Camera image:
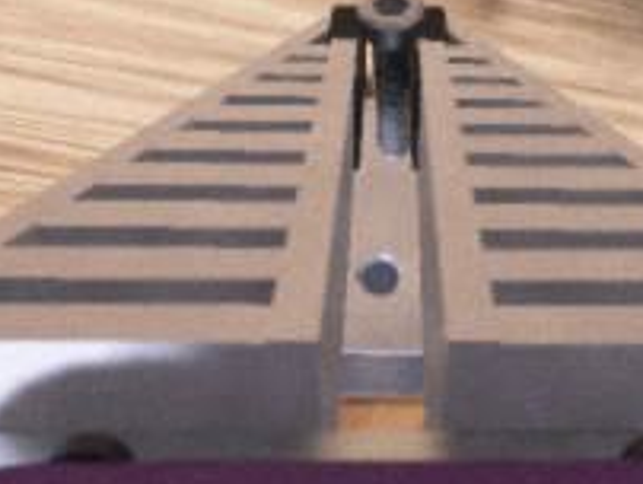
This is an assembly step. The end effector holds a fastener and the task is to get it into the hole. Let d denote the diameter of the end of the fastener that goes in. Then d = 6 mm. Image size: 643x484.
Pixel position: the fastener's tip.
(394, 144)
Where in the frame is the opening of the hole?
(380, 274)
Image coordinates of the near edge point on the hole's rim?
(379, 292)
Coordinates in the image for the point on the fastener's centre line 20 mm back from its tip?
(392, 61)
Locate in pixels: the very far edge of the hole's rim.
(380, 257)
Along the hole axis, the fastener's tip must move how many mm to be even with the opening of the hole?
34.5 mm
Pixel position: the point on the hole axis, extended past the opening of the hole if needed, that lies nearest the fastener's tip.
(381, 167)
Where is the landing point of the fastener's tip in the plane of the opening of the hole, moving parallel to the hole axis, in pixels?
(391, 252)
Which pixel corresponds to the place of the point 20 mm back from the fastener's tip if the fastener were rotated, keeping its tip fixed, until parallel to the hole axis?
(397, 61)
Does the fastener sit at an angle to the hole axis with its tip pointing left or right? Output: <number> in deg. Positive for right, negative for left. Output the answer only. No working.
2
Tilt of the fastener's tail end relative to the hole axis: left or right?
left
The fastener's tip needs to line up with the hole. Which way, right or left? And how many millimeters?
left, 2.1 mm
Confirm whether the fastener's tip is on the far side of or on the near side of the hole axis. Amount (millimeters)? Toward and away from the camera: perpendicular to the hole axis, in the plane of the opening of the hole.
far side, 4.7 mm
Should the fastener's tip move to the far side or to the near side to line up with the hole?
near side
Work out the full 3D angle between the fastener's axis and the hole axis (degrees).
2 degrees
